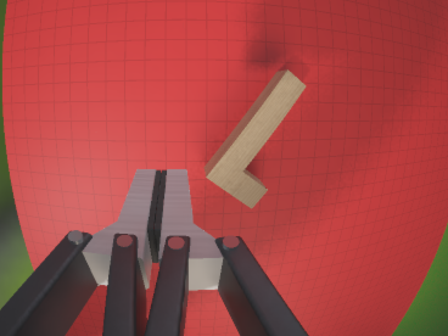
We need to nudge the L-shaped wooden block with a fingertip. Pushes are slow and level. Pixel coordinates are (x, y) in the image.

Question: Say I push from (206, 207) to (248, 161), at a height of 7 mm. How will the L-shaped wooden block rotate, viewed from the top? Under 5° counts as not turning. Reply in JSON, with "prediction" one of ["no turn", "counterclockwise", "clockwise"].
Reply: {"prediction": "counterclockwise"}
